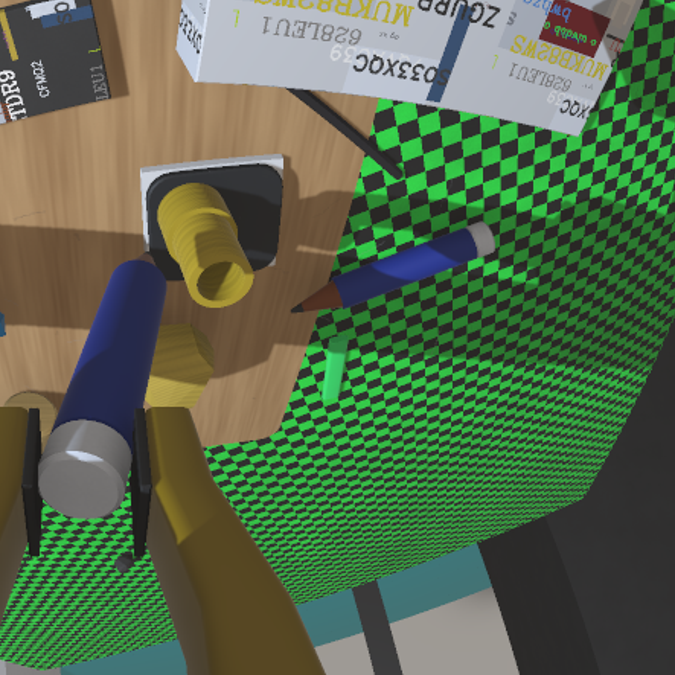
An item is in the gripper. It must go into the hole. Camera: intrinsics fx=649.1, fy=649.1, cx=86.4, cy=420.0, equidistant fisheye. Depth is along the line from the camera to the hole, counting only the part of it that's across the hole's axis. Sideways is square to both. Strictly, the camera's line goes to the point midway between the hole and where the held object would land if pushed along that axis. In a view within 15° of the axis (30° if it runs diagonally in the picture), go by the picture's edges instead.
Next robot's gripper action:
Tilt the item's tail end 10.9° to the right and 18.0° further from the camera, pivoting on its leading end. Shift the item 18.8 mm to the right and 22.6 mm further from the camera. Then slide it straight in.
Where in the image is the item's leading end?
(147, 253)
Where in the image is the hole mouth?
(221, 281)
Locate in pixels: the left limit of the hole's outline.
(197, 290)
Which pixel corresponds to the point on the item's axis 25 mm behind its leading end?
(137, 287)
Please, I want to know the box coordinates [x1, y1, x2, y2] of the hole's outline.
[197, 261, 245, 301]
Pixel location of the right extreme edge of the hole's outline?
(244, 273)
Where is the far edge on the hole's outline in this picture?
(226, 299)
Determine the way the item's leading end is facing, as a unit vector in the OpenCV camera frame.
[0.19, -0.59, 0.78]
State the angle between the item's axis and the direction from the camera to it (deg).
22.9
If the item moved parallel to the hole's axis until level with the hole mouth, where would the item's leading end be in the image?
(146, 249)
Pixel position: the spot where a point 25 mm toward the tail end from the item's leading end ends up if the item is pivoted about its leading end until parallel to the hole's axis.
(163, 304)
